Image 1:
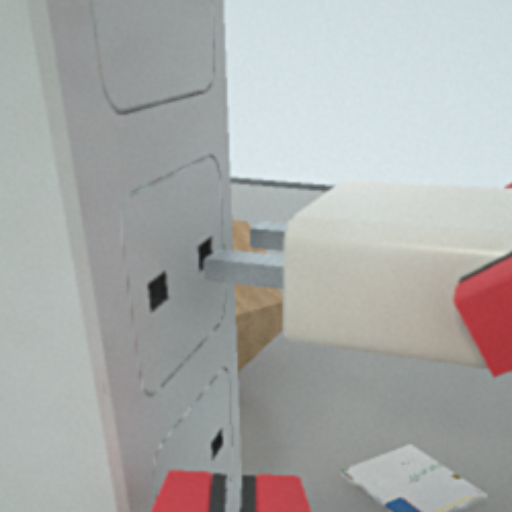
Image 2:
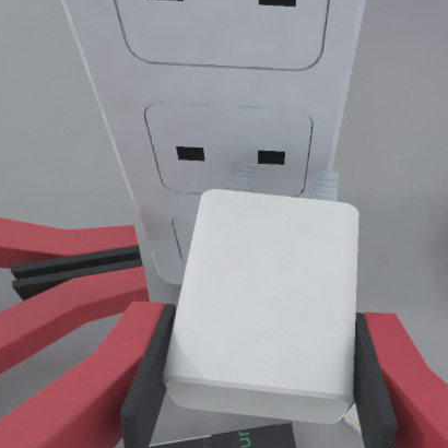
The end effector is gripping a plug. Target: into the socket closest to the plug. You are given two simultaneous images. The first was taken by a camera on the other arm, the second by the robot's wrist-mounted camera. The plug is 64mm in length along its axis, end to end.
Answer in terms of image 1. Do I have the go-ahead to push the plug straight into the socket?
No. Swing the plug's rear end 4 deg to the far side, pivoting on its tip. Move the plug 0.0049 m toward the bottom of the picture and 0.0140 m to the near side. Then push it straight in.
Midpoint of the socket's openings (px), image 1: (183, 271)
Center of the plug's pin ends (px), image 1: (233, 248)
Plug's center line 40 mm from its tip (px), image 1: (439, 267)
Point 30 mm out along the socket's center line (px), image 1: (345, 284)
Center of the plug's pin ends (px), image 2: (285, 170)
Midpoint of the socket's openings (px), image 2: (231, 155)
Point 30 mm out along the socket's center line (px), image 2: (222, 248)
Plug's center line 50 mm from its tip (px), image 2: (264, 342)
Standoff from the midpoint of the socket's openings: 0.0046 m
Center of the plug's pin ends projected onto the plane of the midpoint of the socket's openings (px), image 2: (285, 157)
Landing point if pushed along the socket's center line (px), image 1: (212, 246)
